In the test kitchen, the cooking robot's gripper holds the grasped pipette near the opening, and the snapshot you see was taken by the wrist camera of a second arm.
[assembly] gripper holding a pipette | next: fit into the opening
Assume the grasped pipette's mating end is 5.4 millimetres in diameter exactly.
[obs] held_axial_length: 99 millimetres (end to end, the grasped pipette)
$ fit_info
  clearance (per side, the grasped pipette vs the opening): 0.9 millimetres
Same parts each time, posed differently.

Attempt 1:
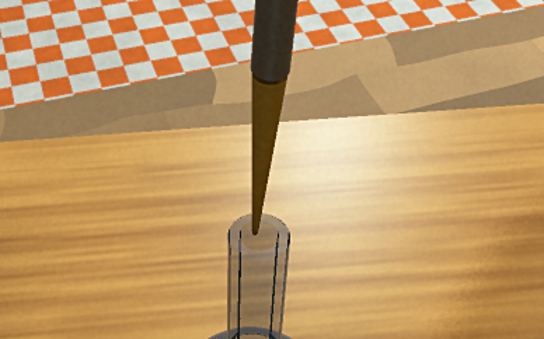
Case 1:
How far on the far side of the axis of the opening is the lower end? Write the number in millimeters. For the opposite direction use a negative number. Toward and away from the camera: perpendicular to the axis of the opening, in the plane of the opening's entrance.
0
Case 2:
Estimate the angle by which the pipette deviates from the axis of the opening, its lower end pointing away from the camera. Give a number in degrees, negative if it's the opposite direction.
+1
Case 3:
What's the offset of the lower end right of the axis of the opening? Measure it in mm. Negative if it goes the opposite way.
-1
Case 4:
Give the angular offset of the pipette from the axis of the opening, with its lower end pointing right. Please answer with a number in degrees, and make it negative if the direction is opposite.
-2
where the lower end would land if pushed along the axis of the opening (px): (254, 235)

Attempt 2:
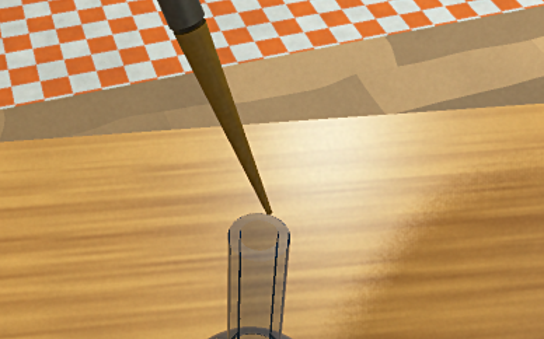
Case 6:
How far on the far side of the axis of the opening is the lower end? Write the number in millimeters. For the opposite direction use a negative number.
-1
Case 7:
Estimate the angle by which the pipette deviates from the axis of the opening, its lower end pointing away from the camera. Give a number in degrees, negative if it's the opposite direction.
-12
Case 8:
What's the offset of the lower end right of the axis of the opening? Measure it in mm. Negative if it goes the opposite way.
+2
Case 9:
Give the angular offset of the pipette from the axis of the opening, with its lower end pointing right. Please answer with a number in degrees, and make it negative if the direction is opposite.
+22
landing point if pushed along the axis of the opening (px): (268, 237)

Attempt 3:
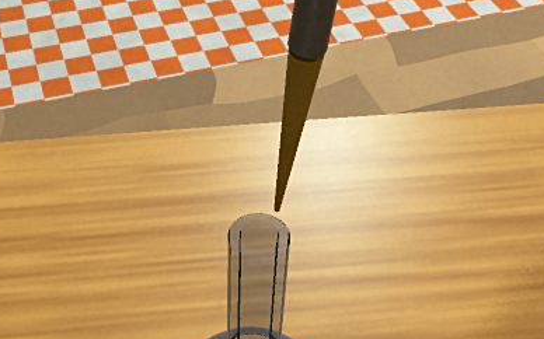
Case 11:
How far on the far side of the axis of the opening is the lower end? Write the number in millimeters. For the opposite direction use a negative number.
+3
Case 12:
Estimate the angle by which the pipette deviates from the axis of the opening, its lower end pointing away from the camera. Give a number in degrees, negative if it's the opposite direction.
+3
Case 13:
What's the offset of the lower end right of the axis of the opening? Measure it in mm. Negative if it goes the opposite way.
+3
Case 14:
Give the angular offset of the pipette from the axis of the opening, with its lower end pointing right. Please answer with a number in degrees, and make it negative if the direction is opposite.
-4
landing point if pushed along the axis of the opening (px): (275, 225)

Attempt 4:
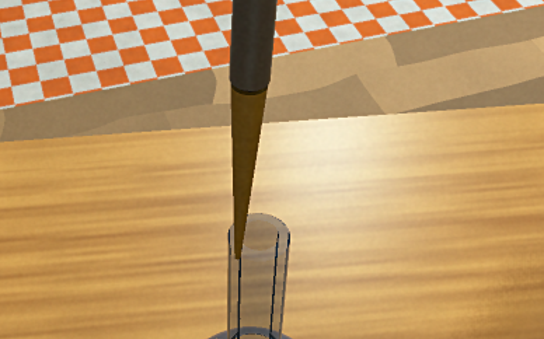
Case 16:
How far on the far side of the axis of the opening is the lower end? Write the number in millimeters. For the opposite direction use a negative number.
-7
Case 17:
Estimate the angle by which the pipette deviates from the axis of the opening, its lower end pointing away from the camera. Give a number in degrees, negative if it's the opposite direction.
-3
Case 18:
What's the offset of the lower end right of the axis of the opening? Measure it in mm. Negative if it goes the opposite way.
-4
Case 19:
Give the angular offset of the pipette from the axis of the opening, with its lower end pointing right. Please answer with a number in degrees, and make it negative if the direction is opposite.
-2
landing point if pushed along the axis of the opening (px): (237, 266)

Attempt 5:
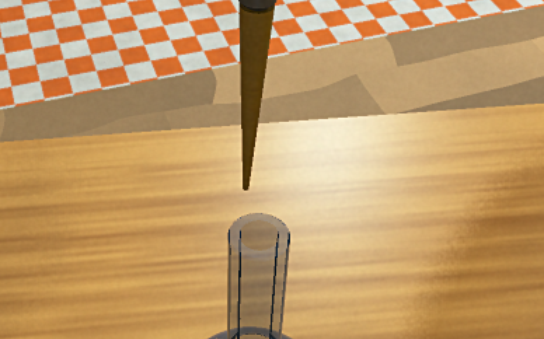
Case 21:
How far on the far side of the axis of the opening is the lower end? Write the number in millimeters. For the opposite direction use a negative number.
+4
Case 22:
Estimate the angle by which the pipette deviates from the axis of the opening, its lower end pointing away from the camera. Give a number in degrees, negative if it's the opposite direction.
-4
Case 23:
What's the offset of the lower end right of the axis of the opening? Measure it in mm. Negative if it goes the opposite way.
-3
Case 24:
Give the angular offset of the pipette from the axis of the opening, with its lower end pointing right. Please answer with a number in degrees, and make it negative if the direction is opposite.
-1
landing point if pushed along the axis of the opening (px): (244, 218)

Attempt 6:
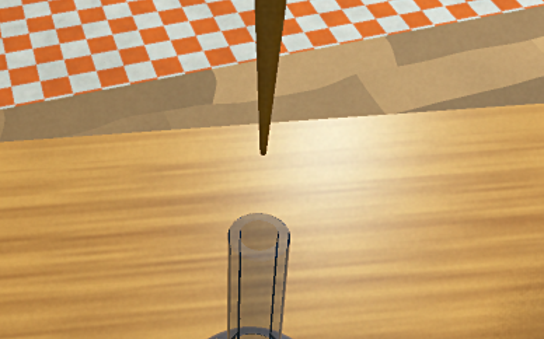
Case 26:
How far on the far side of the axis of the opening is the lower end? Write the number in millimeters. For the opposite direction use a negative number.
0
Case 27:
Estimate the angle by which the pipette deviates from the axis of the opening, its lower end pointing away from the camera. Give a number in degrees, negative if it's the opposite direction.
0
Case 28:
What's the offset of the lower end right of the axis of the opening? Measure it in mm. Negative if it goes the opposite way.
0
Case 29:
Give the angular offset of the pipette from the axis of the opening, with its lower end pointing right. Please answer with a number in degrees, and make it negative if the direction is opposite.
0
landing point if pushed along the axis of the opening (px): (259, 235)

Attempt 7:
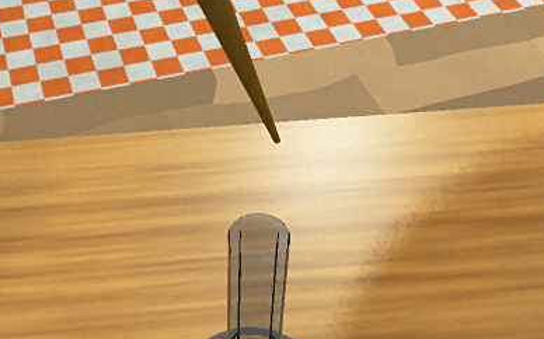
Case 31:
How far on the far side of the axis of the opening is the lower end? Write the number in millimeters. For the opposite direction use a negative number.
-1
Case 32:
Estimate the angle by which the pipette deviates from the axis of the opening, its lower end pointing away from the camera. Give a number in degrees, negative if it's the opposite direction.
0
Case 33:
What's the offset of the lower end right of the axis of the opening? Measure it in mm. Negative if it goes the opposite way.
+2
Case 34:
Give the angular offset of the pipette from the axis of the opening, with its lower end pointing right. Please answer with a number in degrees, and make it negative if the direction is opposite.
+21
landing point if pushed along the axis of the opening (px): (270, 240)

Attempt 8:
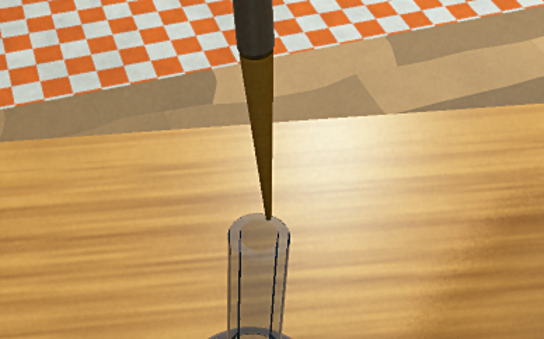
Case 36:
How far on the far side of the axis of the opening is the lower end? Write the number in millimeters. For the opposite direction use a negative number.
+4
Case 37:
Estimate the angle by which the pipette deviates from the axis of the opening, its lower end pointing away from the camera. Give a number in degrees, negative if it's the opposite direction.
-2
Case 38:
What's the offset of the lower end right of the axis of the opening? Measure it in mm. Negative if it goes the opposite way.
+2
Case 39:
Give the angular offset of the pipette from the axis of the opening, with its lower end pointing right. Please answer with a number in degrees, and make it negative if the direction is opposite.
+5
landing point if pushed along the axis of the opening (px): (268, 220)
